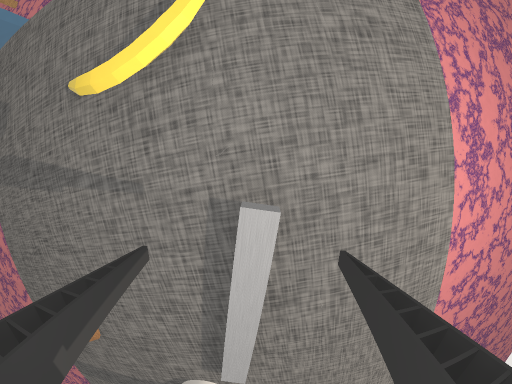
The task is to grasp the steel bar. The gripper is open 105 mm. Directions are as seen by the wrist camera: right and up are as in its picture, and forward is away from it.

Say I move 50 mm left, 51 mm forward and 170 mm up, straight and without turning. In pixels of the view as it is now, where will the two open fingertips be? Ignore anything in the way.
(139, 47) and (249, 34)

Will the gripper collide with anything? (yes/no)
yes
